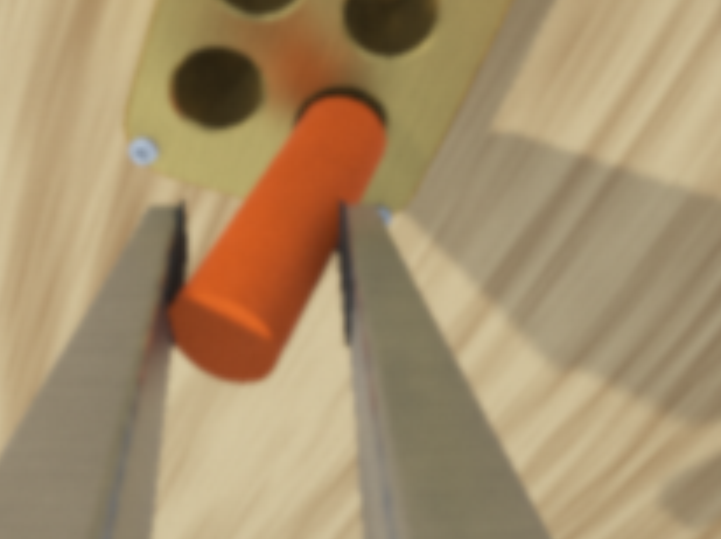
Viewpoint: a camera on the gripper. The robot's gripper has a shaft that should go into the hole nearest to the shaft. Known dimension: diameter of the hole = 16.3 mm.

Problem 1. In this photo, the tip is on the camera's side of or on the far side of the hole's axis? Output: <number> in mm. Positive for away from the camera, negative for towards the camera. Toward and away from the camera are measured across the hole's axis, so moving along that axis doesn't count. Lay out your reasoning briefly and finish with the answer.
Tip at [343, 136], hole at [341, 129]
Gap along the axis ≈ 4.2 mm
Pushed straight in, it lands at [341, 125]
Its miss has a component of 4.0 px towards the camera
Scale that way ≈ 4.8 px/mm
Offset = 4.0 / 4.8 = 0.8 mm
Answer: -0.8
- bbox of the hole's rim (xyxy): [297, 89, 386, 167]
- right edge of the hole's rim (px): [385, 123]
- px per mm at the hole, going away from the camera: 4.8
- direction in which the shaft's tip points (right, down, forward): [0.35, -0.56, 0.75]
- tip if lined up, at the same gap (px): [343, 140]
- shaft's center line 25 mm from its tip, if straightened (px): [353, 218]
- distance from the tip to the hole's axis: 0.8 mm
